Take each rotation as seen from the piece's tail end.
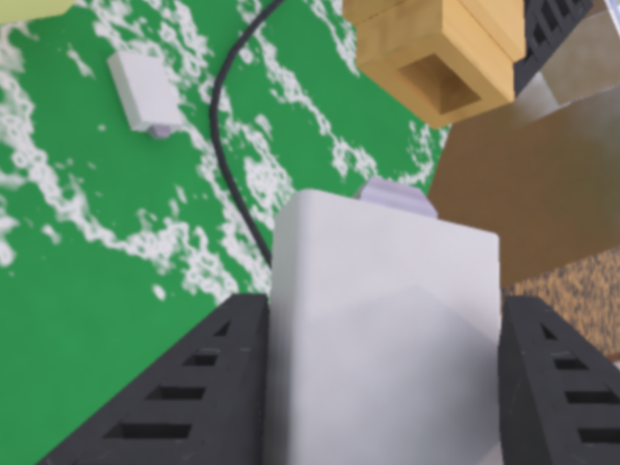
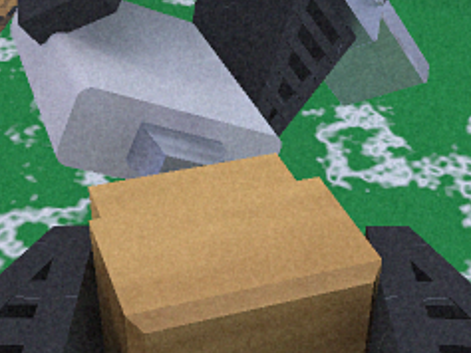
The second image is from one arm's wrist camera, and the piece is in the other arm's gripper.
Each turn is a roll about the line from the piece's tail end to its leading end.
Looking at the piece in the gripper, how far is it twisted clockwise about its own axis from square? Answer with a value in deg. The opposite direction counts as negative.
28
